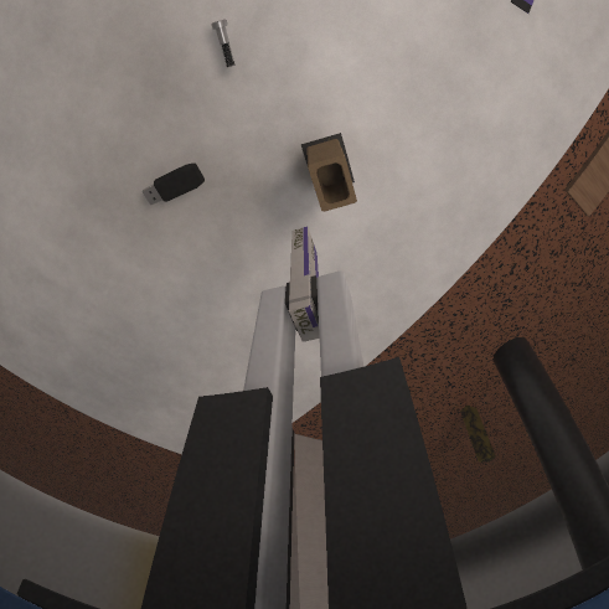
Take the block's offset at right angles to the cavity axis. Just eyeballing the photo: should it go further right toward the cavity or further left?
It should go further right.
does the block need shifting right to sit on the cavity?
yes
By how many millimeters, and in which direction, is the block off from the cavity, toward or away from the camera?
17.9 mm away from the camera
